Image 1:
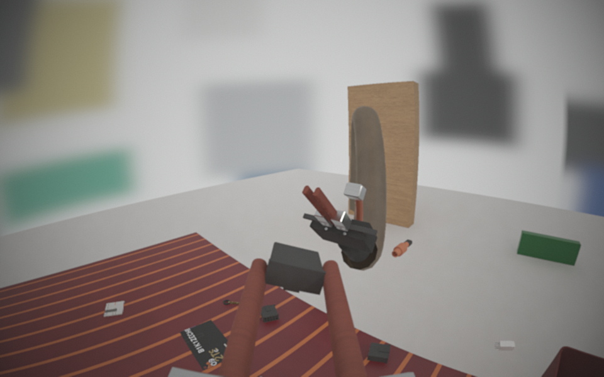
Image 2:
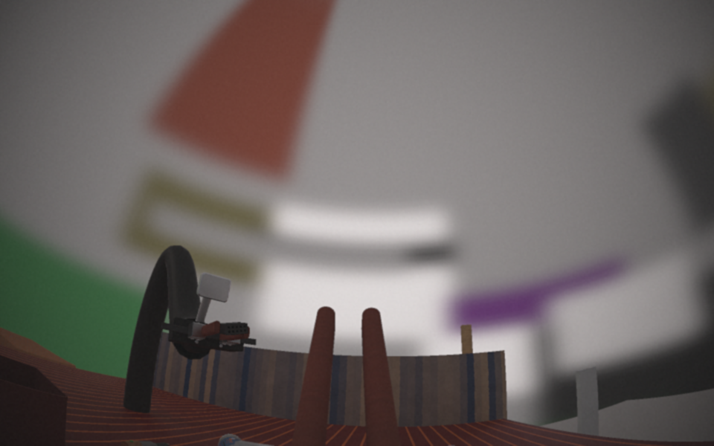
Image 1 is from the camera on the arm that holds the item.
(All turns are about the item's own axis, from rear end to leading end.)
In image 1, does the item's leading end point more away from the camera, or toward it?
Away

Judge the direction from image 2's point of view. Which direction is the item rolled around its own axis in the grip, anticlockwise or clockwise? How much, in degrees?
13 degrees anticlockwise

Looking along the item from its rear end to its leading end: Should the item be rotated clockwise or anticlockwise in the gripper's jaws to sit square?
Anticlockwise
